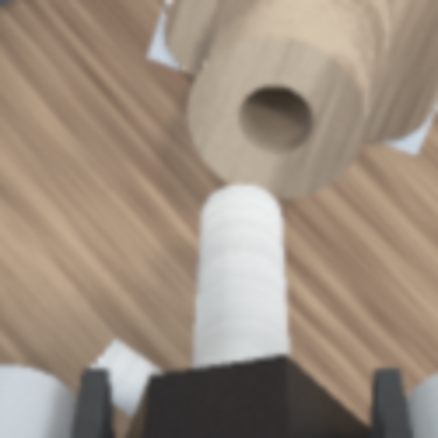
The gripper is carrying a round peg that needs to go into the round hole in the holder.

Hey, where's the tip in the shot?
[241, 219]

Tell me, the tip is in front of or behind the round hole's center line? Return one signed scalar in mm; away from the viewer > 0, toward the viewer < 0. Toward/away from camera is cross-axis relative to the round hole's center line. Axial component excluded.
3.1

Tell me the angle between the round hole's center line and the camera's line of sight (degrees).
25.7 degrees

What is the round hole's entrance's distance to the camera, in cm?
16.2 cm

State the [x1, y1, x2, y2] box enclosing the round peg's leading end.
[201, 184, 281, 252]

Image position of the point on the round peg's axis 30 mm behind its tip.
[241, 373]

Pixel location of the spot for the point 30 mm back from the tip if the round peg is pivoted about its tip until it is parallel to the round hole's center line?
[194, 367]

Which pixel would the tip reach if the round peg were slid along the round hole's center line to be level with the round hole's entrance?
[266, 138]

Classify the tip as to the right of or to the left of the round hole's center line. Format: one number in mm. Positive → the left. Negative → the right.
0.5

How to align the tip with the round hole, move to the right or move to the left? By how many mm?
right, 0.5 mm

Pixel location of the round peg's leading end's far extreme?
[231, 251]

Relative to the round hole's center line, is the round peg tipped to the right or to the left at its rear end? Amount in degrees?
right, 8.6 degrees

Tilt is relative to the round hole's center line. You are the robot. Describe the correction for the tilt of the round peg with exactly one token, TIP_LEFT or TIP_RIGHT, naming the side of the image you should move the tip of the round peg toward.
TIP_RIGHT

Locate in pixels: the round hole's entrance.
[275, 119]

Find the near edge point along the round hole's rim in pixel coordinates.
[285, 86]

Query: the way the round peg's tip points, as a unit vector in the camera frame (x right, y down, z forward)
[0.00, -0.27, 0.96]

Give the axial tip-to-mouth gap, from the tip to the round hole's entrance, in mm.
22.5 mm
